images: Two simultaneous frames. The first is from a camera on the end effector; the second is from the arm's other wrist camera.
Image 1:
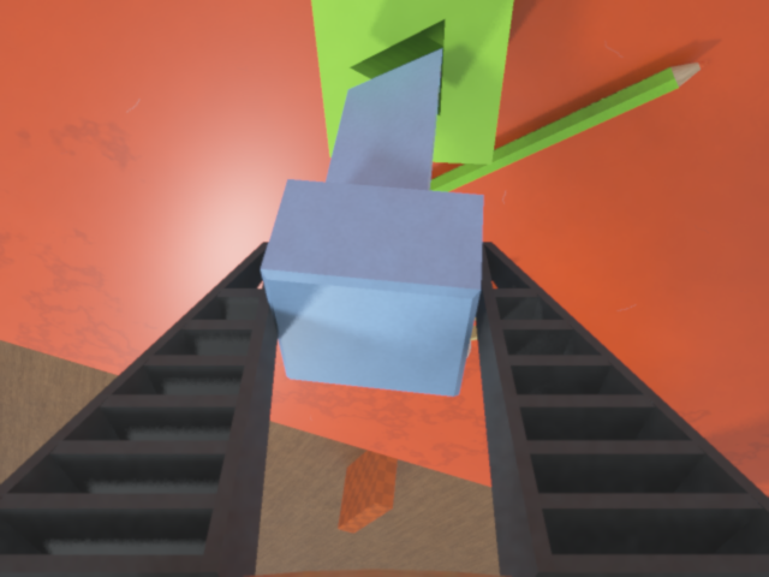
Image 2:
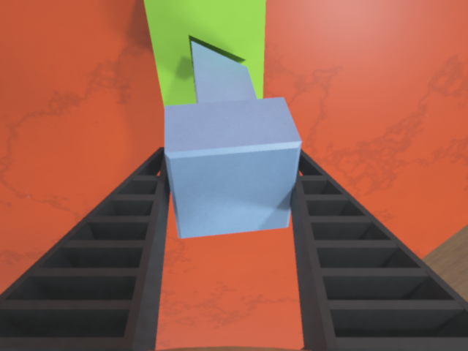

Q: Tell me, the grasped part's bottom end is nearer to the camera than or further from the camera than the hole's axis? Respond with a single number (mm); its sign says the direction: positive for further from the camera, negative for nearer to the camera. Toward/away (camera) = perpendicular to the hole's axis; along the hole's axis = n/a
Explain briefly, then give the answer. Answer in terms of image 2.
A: Image 2: tip at (211, 67), hole at (210, 63)
Image 1: tip at (408, 90), hole at (411, 69)
Let g be the gap along the axis, d the offset away from image 2's camera, and s the offset to the right in image 2
s ≈ 0.2 mm
In image 2 it looks 1.7 mm out along the axis: 0.5 g + 0.87 d = 1.7
In image 1 it looks 4.4 mm out along the axis: 0.54 g - 0.83 d + 0.15 s = 4.4
Solving: g = 5.9 mm, d = -1.4 mm
=> -1.4
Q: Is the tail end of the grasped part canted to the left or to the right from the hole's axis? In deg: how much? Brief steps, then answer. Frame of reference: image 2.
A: Tip at (211, 67)
50 mm back along its center line: (226, 154)
If it were straight, that would be at (225, 158)
The difference has a component of 2.5 px to the right
At about 3.51 px/mm, that's 2.5 / 3.51 = 0.7 mm
Its tail end leans asin(0.7 / 50) = 1° that way, so its tip points to the left
=> right, 1 deg
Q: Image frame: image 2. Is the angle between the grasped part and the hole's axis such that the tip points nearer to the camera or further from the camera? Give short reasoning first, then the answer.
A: If it were straight, the grasped part would be seen about 30° from end-on
It's seen about 29° from end-on
Its tail end leans 30 - 29 = 1° nearer to the camera, so its tip points further from the camera
=> further
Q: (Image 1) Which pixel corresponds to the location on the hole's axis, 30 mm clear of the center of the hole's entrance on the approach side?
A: (399, 155)
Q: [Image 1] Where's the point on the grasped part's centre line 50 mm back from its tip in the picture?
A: (382, 264)
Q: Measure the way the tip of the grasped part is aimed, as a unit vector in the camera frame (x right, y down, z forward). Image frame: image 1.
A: [0.12, -0.79, 0.60]
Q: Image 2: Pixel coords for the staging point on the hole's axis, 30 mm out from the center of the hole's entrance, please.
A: (216, 109)
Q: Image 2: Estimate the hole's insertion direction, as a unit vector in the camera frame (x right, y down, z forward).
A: [-0.11, -0.71, 0.70]
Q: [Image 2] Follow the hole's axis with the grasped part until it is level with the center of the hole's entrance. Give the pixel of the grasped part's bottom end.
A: (210, 59)
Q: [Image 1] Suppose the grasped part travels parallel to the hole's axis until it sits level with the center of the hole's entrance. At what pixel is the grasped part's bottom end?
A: (410, 75)
